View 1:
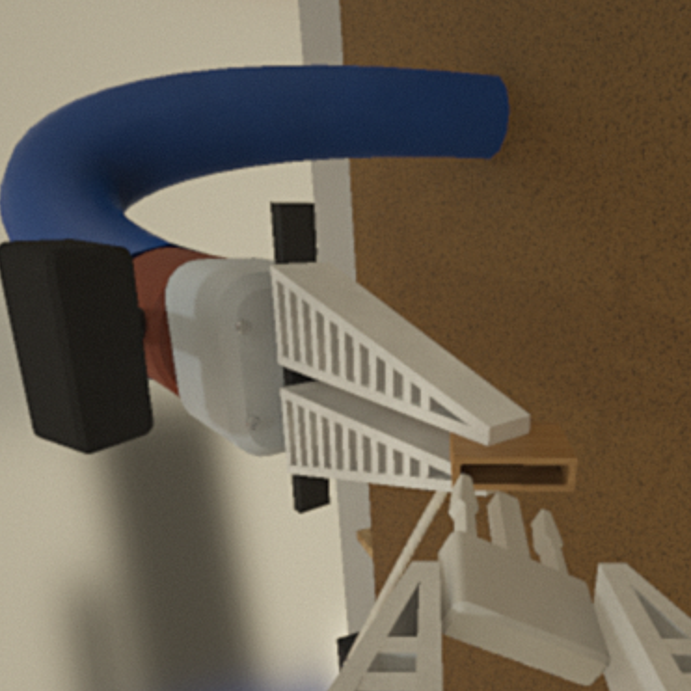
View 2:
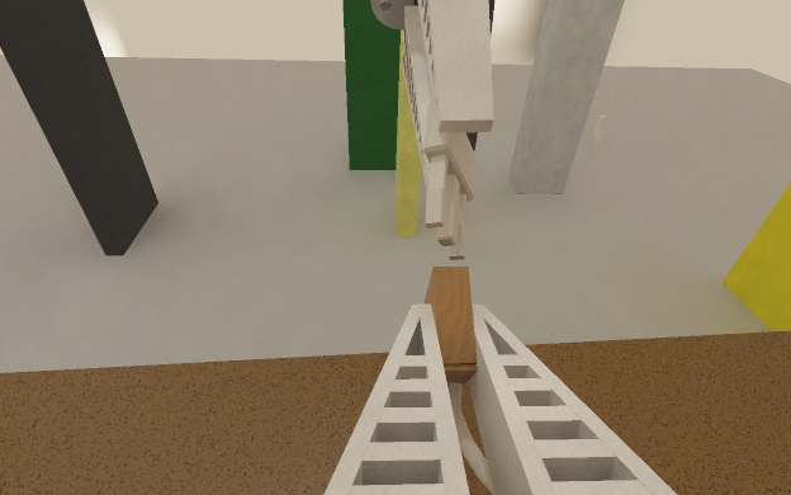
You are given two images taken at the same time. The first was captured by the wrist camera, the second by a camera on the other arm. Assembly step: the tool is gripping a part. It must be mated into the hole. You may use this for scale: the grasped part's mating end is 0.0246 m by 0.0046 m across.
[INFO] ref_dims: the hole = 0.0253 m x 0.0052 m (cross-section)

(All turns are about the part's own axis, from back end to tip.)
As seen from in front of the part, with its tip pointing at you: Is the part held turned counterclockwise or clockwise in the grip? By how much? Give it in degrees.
Counterclockwise, 26 degrees
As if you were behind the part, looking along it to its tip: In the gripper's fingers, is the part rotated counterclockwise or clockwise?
Clockwise
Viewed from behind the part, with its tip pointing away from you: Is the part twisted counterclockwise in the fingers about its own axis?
No
